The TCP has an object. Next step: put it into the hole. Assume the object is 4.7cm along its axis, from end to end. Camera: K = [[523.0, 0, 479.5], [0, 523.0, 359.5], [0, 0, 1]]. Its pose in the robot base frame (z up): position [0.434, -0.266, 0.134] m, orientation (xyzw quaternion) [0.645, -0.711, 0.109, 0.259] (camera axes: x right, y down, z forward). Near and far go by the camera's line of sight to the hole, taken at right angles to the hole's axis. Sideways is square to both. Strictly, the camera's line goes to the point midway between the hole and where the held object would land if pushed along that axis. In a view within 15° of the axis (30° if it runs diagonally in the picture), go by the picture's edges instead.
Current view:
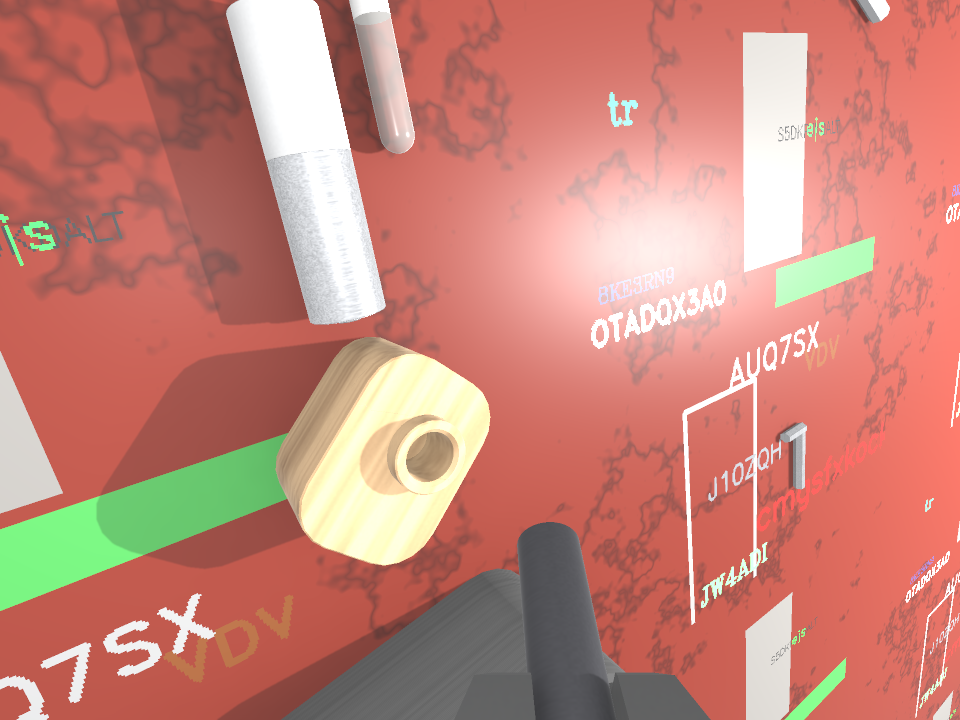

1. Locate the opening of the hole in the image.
[432, 458]

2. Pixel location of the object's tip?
[548, 544]

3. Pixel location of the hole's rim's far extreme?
[449, 471]

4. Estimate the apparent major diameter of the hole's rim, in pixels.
54

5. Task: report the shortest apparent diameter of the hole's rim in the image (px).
44

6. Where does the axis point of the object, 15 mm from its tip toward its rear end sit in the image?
[560, 634]

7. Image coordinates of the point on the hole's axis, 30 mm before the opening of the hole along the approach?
[504, 514]

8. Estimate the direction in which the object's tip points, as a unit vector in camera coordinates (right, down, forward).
[0.00, -0.49, 0.87]

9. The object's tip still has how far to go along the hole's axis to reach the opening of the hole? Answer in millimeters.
43.2 mm

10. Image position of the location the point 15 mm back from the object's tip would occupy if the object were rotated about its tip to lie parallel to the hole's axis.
[618, 598]

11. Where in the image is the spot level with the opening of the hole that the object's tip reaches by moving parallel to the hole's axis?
[429, 453]

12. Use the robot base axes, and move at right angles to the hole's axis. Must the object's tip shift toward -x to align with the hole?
yes

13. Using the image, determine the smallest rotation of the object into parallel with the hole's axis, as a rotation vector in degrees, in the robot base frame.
[30, 17, 0]

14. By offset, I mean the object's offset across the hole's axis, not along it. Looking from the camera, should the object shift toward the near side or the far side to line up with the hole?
Far side

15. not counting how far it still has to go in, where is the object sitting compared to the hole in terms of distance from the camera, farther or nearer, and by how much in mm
nearer, 1.3 mm

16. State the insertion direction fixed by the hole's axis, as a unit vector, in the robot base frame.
[0.00, 0.00, -1.00]

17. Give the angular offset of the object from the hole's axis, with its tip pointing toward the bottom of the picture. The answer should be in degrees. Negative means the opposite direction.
-33

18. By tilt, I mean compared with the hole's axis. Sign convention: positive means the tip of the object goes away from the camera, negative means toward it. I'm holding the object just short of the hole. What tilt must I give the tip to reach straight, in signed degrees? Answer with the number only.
-10

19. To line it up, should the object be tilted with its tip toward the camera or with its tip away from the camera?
Tilt it 10° with its tip toward the camera.

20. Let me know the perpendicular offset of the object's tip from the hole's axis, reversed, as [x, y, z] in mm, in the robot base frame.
[-1.3, -0.5, 0.0]

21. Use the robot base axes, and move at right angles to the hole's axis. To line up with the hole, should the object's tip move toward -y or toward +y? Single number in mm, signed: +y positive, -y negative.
-0.5
